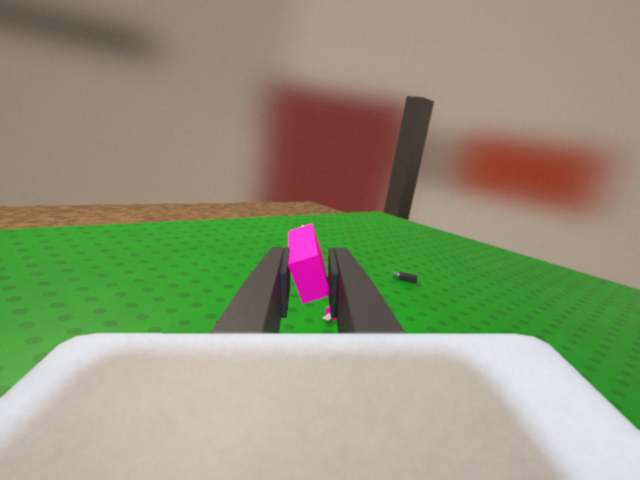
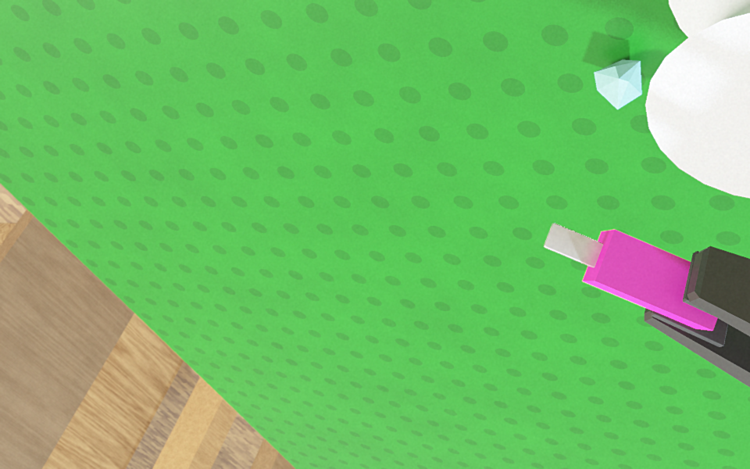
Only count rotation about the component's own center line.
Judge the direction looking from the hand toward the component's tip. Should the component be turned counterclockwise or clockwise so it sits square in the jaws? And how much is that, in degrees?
clockwise, 18°
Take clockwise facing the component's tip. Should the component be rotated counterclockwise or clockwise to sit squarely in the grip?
counterclockwise
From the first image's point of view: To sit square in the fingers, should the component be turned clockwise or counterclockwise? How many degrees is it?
clockwise, 18°
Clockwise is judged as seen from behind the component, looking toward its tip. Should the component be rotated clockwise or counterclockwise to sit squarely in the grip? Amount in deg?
clockwise, 18°
